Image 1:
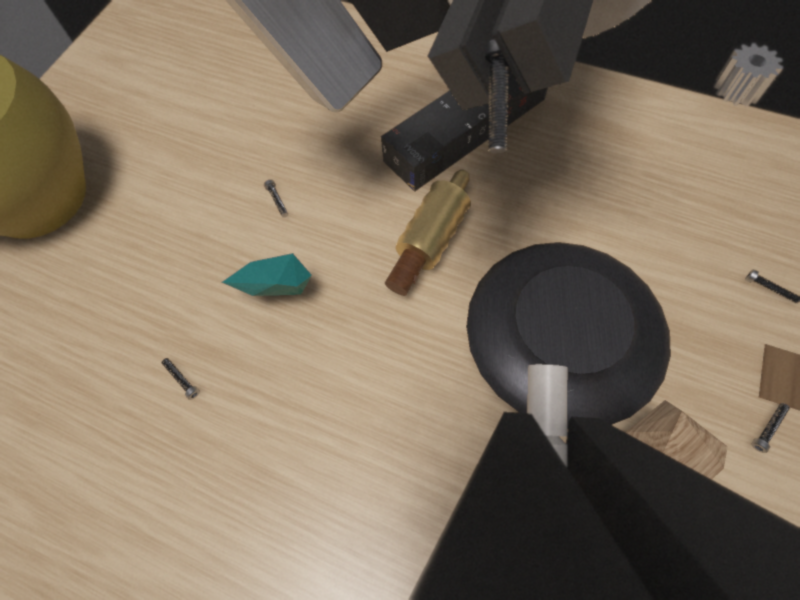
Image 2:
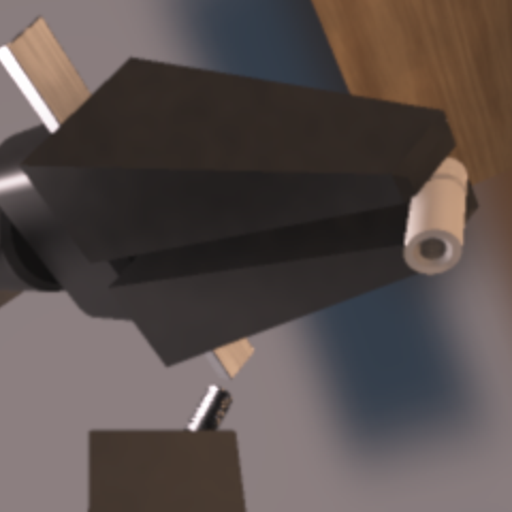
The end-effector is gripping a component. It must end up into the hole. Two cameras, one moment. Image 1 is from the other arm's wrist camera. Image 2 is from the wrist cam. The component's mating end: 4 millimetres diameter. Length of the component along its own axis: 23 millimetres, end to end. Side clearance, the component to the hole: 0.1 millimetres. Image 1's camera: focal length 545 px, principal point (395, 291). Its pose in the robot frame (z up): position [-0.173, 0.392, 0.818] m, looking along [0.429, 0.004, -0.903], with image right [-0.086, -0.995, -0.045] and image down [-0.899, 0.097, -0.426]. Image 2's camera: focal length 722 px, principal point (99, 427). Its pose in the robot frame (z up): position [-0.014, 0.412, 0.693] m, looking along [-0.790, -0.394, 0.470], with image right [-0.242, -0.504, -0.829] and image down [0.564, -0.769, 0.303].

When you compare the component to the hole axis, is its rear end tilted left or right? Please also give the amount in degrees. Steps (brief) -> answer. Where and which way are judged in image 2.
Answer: Tip at (219, 395)
10 mm back along its center line: (188, 450)
If it were straight, that would be at (201, 450)
The difference has a component of 12.8 px left
At about 7.73 px/mm, that's 12.8 / 7.73 = 1.7 mm
Its rear end leans asin(1.7 / 10) = 10° that way, so its tip points right
Answer: left, 10°

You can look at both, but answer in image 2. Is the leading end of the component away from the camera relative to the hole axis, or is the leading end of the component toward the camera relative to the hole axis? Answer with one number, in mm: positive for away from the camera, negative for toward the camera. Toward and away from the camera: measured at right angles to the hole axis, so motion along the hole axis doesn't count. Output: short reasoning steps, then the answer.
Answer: Image 2: tip at (219, 395), hole at (432, 252)
Image 1: tip at (497, 150), hole at (547, 366)
Let g be the gap along the axis, d the offset away from image 2's camera, and s the offset to the right in image 2
s ≈ -25.5 mm
In image 2 it looks 19.1 mm out along the axis: 0.57 g + 0.81 d + 0.13 s = 19.1
In image 1 it looks 45.3 mm out along the axis: 1.0 g + 0.03 d - 0.09 s = 45.3
Solving: g = 43.1 mm, d = -2.6 mm
Answer: -2.6
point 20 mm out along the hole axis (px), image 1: (548, 282)
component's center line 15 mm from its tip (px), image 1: (498, 81)
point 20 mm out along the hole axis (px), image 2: (424, 331)
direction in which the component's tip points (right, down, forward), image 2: [0.48, -0.73, 0.49]
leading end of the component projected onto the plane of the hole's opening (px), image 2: (279, 217)
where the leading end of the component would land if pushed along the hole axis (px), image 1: (490, 353)

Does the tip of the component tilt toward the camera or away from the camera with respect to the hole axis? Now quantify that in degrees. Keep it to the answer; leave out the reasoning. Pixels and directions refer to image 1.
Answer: away, 10°

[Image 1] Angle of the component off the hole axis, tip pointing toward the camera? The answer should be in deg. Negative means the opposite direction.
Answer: -10
